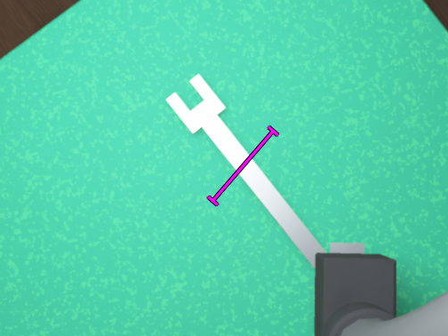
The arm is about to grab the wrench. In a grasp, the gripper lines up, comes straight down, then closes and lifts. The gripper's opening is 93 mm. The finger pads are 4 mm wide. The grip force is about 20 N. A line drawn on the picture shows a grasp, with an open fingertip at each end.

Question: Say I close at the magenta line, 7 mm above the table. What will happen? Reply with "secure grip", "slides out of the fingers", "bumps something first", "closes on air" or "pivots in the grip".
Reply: secure grip
